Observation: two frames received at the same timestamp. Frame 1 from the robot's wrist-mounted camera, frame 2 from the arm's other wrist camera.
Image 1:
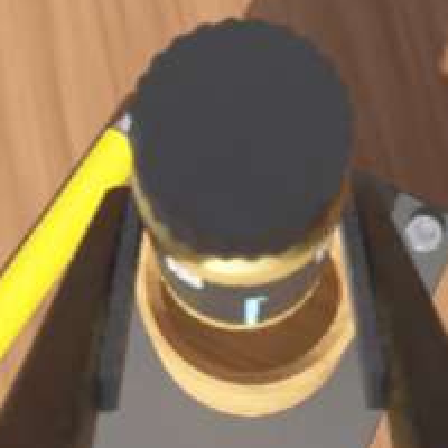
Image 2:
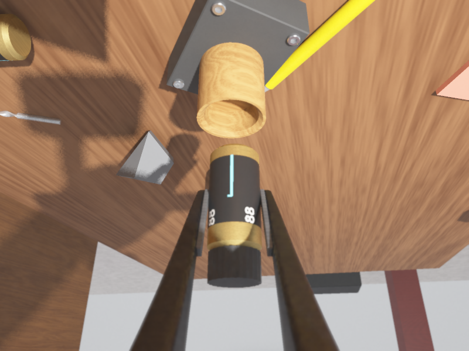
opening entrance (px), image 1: (252,273)
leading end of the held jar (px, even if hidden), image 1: (241,243)
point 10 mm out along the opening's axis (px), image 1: (252,260)
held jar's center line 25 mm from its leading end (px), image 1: (241,202)
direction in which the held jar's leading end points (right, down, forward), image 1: [-0.02, 0.39, 0.92]
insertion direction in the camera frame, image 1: [-0.02, 0.40, 0.92]
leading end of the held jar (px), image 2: (234,154)
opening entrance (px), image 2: (231,119)
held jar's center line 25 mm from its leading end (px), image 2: (234,204)
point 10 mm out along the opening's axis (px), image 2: (231,137)
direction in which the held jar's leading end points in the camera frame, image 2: [0.00, -0.89, 0.45]
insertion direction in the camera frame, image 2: [0.00, -0.89, 0.45]
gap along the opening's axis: 18.9 mm
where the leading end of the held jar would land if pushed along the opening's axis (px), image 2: (234,120)
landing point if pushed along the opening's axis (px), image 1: (241,269)
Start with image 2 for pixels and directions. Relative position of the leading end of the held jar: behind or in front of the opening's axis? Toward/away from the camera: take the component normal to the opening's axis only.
behind
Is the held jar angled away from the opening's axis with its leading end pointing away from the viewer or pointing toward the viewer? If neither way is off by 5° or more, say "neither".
neither
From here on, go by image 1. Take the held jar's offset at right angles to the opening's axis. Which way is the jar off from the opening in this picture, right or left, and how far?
Left, 1.5 mm
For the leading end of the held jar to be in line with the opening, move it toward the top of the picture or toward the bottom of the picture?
down
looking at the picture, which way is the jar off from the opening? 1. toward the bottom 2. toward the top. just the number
2
